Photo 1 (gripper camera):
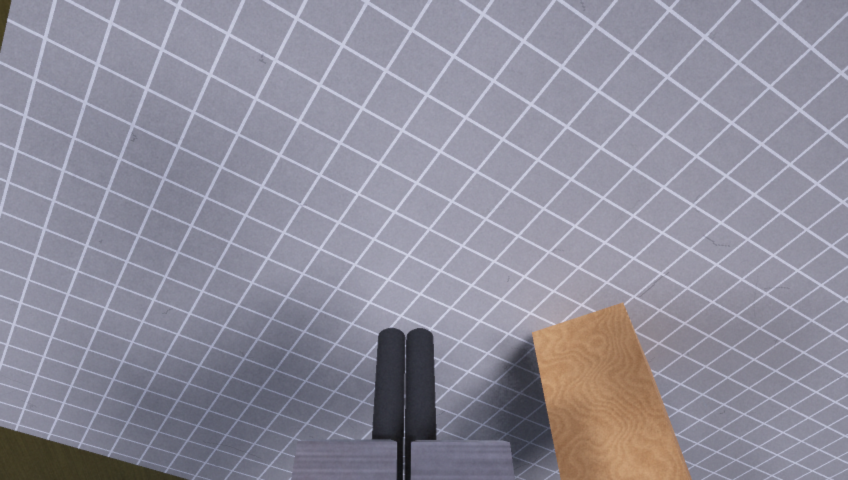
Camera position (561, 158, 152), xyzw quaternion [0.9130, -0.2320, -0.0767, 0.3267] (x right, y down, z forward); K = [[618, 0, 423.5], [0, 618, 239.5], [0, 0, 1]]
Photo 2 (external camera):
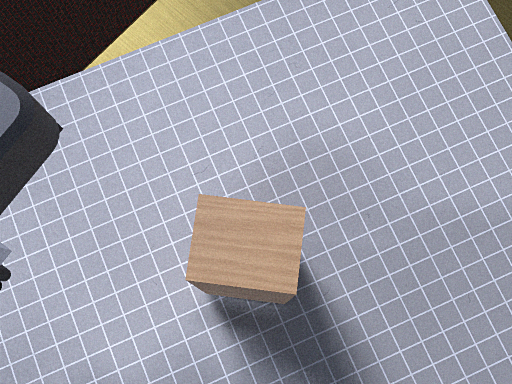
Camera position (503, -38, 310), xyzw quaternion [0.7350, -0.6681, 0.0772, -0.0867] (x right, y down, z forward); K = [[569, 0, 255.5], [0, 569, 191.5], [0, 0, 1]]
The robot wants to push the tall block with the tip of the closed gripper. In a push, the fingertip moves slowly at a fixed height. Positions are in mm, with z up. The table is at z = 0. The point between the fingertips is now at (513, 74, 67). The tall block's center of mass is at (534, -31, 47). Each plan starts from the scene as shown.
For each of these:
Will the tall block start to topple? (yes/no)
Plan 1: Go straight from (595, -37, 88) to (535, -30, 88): yes
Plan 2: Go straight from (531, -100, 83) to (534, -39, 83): yes
